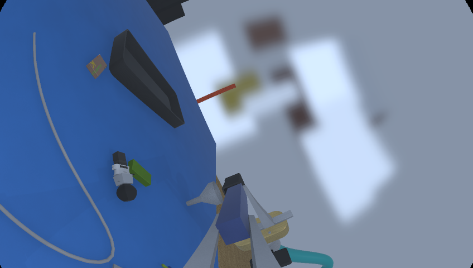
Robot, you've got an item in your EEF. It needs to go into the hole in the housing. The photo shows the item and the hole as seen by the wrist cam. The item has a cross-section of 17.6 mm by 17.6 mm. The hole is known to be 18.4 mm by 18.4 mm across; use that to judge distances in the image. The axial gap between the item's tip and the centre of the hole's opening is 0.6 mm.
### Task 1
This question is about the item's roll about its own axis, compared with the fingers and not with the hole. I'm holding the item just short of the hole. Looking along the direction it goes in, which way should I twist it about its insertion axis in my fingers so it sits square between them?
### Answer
Clockwise
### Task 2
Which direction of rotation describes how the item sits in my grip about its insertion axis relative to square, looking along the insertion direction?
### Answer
Counterclockwise
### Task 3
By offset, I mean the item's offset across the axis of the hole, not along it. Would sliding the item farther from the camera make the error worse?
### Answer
No
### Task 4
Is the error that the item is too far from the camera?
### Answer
No
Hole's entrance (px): (233, 193)
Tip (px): (237, 192)
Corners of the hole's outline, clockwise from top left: (223, 189), (237, 183), (243, 196), (229, 202)
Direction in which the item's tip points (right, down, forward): [0.04, 0.03, 1.00]
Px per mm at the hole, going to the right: 0.8
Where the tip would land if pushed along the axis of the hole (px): (237, 191)
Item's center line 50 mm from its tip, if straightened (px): (235, 207)
